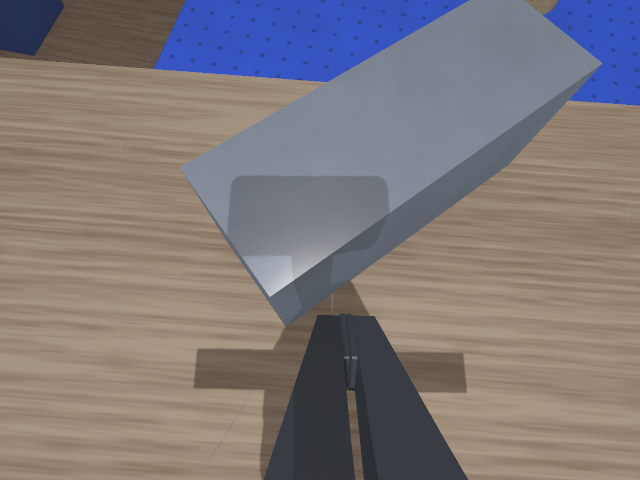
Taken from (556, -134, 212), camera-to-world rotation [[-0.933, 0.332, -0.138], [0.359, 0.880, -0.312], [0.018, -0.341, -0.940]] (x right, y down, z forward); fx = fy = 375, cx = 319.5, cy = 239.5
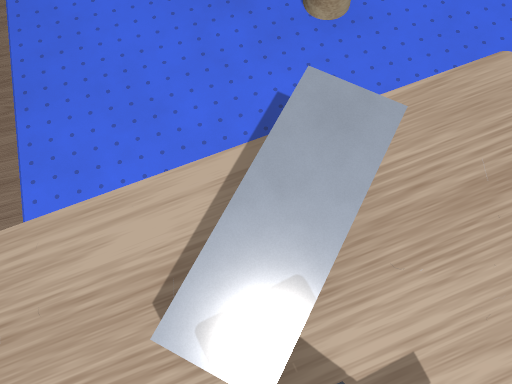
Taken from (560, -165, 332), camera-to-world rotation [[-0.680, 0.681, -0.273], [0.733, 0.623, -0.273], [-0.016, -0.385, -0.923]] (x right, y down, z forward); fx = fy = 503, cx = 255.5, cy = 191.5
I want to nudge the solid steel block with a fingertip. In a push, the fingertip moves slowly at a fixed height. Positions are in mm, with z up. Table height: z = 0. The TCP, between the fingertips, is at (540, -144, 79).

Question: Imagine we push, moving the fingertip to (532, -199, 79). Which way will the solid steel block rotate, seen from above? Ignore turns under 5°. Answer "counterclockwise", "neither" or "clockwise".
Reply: clockwise
